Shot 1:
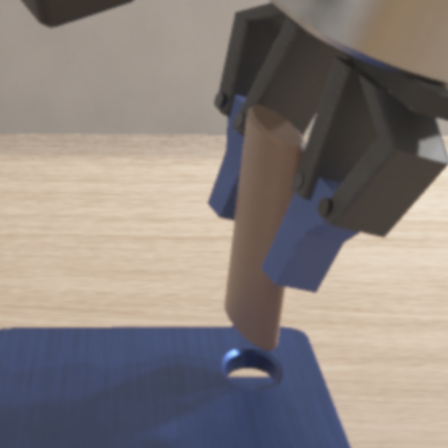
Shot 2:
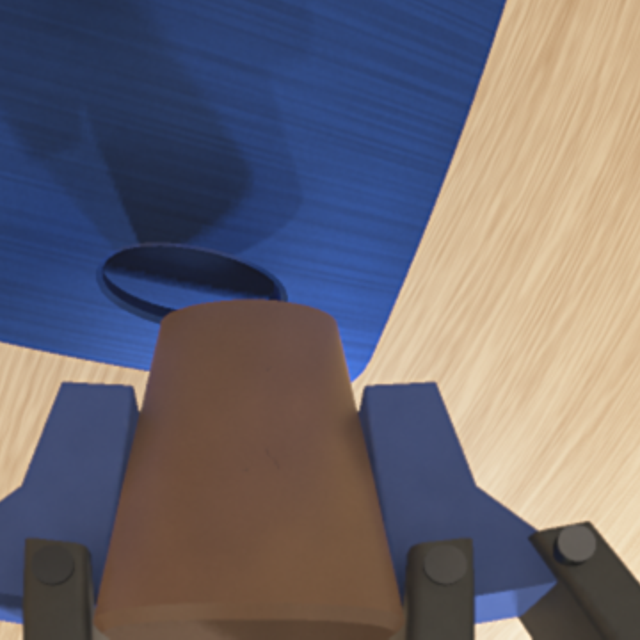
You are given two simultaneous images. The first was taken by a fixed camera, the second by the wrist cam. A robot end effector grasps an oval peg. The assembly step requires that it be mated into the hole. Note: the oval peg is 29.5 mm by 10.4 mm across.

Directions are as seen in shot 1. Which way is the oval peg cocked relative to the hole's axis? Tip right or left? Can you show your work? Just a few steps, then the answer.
Tip at [249, 326]
50 mm back along its center line: [271, 161]
If it were straight, that would be at [252, 148]
The difference has a component of 19.7 px right
At about 3.83 px/mm, that's 19.7 / 3.83 = 5.1 mm
Its rear end leans asin(5.1 / 50) = 6° that way, so its tip points left
So: left

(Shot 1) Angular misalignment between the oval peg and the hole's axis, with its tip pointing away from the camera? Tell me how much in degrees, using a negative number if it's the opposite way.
13

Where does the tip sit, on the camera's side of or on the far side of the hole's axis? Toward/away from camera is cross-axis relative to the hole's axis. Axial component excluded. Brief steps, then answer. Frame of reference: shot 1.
Shot 1: tip at [249, 326], hole at [252, 368]
Shot 2: tip at [248, 323], hole at [195, 290]
Let g be the gap along the axis, d the offset away from shot 1's camera, and s the offset to the right in shot 1
s ≈ -0.8 mm
In shot 1 it looks 11.6 mm out along the axis: 0.95 g + 0.32 d = 11.6
In shot 2 it looks 6.4 mm across the axis (right is positive): 0.77 d - 0.64 s = 6.4
Solving: g = 9.6 mm, d = 7.6 mm
So: far side

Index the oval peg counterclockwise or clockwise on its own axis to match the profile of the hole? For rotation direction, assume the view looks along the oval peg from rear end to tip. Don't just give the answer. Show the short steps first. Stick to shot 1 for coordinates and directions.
Across its tip, its midline runs from [236, 327] to [263, 325]
Matched to the hole, that would run from [235, 325] to [264, 327]
So it's rolled about 19° counterclockwise
So: clockwise

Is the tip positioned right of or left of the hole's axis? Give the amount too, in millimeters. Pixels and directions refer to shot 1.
left, 0.8 mm
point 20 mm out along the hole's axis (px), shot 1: [253, 298]
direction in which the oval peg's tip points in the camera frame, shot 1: [-0.05, 0.88, 0.48]
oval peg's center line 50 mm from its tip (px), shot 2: [248, 560]
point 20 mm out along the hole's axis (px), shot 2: [217, 349]
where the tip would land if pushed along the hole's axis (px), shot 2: [236, 297]
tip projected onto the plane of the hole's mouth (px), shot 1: [249, 359]

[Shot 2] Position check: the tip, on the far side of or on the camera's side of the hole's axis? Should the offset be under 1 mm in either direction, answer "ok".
far side

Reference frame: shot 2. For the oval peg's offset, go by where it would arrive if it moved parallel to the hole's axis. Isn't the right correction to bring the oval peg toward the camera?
Yes
